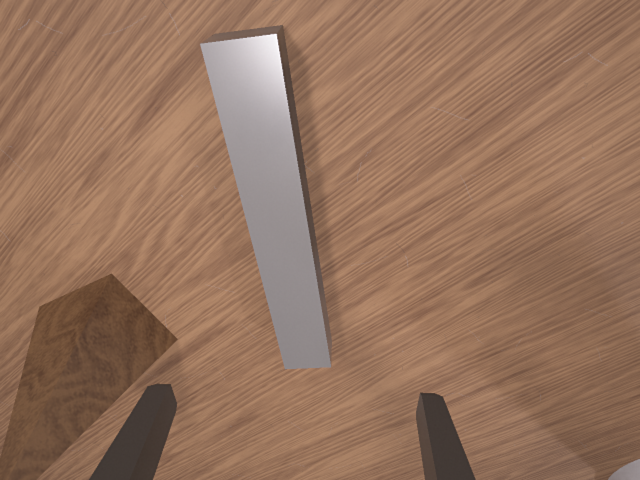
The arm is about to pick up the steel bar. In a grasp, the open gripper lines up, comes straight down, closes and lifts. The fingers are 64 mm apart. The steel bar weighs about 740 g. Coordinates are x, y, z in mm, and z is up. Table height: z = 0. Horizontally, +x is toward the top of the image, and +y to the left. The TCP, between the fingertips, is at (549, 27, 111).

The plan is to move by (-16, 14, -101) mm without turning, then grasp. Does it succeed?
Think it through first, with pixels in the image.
Open fingertips: (220, 231) and (353, 233)
Their height above the table: 10 mm
Way in: clear.
The fingers overlap it by 10 mm from their tips.
Width at the pads: 28 mm
Once gripped, the pads press on it about 5° from head-on.
Weight: about 740 g
Center of mass: (284, 233), 1 mm horizontally from the middle of where it's gripped
The pads can hold that.
Answer: Yes

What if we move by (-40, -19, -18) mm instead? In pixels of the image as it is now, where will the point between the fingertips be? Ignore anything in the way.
(357, 425)

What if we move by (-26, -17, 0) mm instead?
(353, 454)

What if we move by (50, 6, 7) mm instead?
(247, 264)

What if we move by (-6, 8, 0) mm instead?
(267, 411)

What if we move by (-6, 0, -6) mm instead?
(297, 391)

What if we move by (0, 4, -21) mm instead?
(288, 337)

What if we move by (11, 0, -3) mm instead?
(294, 360)

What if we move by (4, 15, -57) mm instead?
(268, 253)
